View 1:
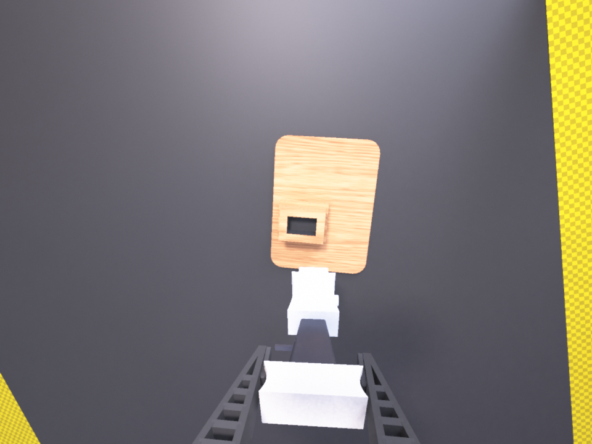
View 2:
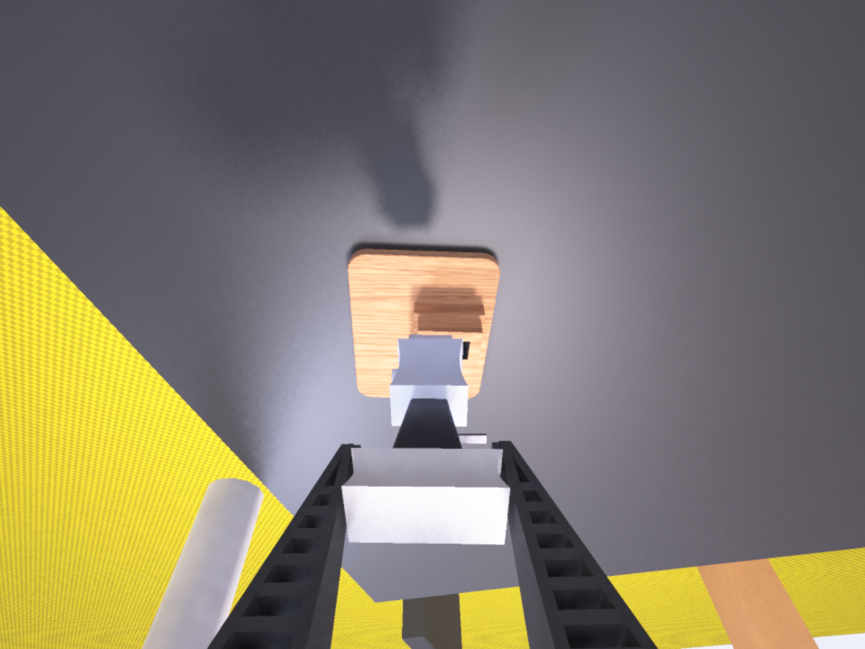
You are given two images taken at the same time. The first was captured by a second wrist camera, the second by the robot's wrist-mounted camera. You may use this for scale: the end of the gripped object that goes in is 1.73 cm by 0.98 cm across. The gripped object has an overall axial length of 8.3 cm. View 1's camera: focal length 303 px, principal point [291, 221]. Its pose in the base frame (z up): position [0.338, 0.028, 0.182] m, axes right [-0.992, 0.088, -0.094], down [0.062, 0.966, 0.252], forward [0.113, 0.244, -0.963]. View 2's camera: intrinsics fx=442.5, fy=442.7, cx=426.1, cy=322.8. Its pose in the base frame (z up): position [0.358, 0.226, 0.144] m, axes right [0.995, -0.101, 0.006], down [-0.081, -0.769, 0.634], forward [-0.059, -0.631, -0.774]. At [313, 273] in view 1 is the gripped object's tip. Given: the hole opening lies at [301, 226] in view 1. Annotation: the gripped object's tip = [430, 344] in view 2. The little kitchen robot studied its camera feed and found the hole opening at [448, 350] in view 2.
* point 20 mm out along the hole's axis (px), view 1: [299, 235]
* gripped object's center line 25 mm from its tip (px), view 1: [313, 301]
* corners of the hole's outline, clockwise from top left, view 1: [287, 216], [317, 218], [315, 236], [286, 233]
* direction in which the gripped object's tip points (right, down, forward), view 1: [0.07, -0.46, 0.89]
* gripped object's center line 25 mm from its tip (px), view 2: [429, 379]
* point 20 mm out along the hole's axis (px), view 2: [450, 380]
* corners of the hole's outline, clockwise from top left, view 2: [428, 339], [470, 341], [467, 359], [427, 358]
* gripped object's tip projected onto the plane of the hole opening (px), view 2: [429, 311]
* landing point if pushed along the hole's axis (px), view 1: [314, 259]

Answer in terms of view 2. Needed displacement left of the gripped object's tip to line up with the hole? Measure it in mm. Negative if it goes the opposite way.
-8

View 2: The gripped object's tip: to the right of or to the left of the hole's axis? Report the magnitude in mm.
8 mm left

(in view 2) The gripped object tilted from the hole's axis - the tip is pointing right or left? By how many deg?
0.9° right

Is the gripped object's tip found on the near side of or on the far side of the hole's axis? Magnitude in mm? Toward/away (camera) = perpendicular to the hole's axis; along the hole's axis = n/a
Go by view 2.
24 mm to the near side

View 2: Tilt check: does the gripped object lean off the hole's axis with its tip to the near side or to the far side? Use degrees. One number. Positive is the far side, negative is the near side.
12.5

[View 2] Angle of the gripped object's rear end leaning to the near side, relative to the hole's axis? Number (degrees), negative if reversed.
12.5

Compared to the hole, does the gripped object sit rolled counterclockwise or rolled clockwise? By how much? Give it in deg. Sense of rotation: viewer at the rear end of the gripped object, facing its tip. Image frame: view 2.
3.1° counterclockwise

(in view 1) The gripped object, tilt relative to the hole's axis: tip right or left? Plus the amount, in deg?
2.8° left

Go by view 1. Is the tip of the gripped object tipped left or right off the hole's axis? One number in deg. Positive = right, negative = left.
-2.8
